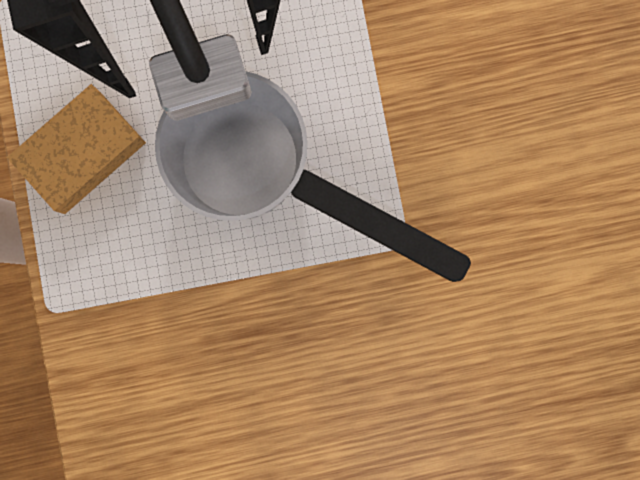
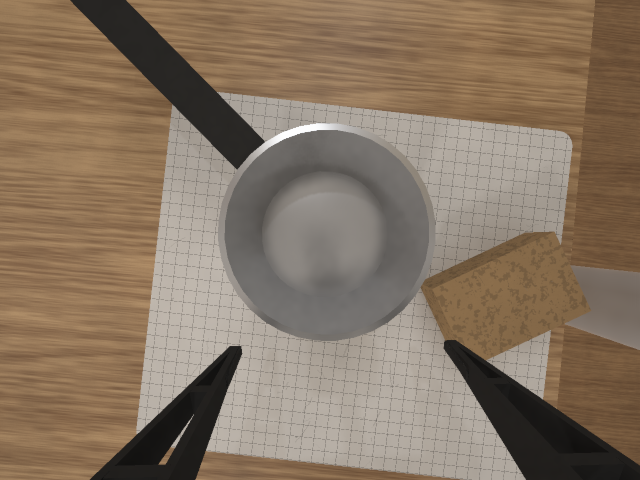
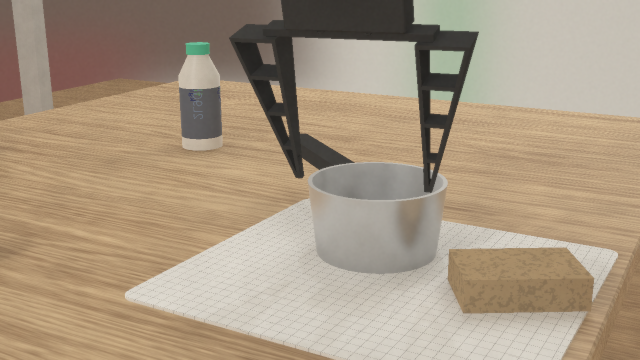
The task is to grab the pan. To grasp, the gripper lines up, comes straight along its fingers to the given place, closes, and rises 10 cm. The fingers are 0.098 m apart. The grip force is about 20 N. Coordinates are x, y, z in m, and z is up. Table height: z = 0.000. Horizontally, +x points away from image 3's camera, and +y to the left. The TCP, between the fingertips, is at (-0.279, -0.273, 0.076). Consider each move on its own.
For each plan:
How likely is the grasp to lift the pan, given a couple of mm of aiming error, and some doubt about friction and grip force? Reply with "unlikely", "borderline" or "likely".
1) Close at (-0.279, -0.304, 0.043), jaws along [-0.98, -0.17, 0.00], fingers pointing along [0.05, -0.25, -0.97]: likely
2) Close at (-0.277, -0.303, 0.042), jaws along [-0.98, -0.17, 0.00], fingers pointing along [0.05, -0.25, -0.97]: likely
